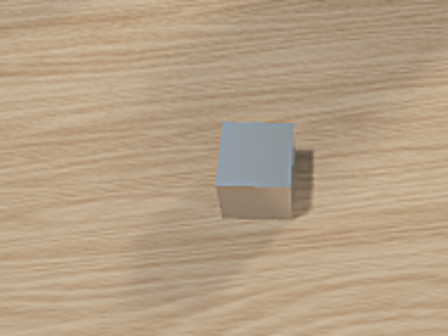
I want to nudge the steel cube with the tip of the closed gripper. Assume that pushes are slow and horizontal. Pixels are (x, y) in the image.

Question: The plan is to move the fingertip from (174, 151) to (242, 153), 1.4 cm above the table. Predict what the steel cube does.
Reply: It slides, and turns clockwise by about 20° (seen from above).
